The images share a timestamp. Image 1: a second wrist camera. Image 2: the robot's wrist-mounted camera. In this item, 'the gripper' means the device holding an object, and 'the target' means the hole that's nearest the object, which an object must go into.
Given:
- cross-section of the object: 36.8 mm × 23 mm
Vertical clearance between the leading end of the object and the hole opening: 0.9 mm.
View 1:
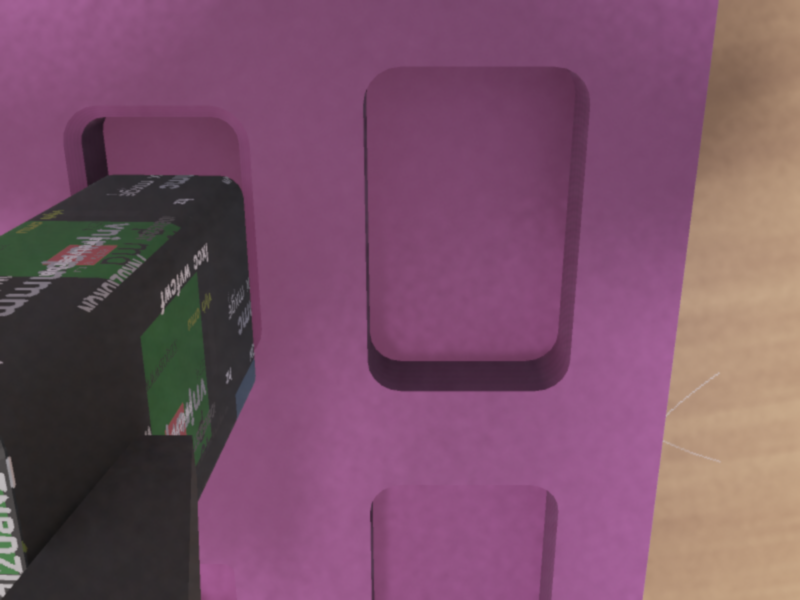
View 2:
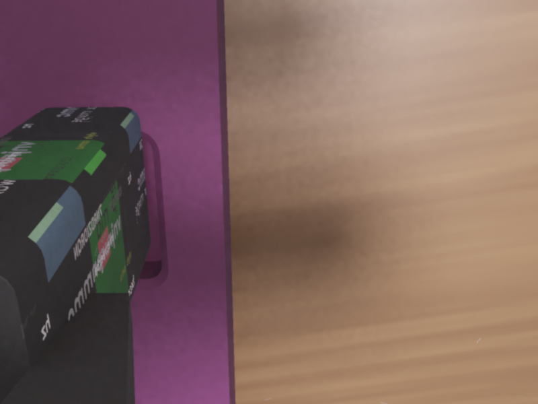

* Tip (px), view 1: [178, 289]
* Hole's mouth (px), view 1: [166, 240]
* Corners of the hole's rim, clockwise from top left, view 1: [73, 119], [234, 119], [251, 350], [105, 350]
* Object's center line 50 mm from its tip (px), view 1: [37, 450]
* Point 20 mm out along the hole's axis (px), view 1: [127, 284]
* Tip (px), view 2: [96, 184]
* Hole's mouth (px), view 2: [106, 213]
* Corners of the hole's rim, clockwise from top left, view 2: [45, 137], [149, 137], [161, 282], [66, 282]
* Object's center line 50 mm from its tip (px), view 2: [17, 297]
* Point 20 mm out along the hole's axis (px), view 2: [80, 250]
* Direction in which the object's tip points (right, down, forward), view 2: [-0.04, -0.38, 0.93]
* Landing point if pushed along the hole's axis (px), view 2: [97, 183]
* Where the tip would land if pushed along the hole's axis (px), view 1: [179, 287]
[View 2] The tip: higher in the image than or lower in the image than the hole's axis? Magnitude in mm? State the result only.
Higher, 7.8 mm
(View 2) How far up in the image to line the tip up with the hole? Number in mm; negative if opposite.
-7.8
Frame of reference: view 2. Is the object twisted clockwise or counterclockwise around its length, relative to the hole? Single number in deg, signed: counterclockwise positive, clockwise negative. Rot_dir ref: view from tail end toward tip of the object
0
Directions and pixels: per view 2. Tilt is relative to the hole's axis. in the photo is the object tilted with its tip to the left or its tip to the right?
left
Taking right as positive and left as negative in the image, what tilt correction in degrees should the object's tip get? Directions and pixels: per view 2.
2°
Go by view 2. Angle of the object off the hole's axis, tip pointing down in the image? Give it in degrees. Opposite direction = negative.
-1
